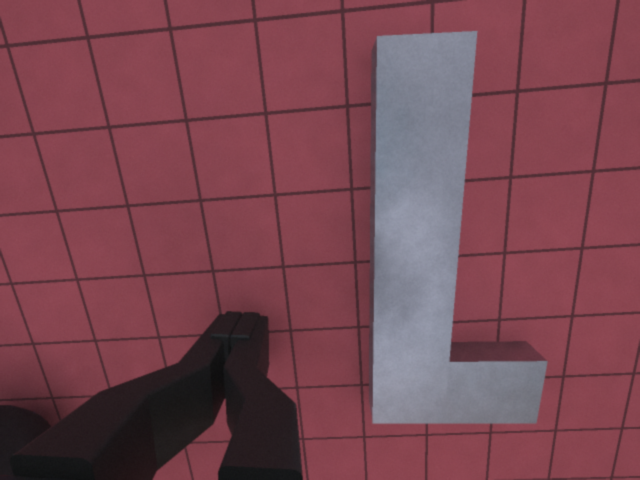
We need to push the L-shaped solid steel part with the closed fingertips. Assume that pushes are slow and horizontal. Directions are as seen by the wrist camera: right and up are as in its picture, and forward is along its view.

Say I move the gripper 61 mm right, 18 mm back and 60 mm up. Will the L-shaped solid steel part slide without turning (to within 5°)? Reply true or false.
false

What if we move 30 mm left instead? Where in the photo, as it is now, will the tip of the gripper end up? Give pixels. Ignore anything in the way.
[163, 340]

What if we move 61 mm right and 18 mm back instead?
[425, 359]
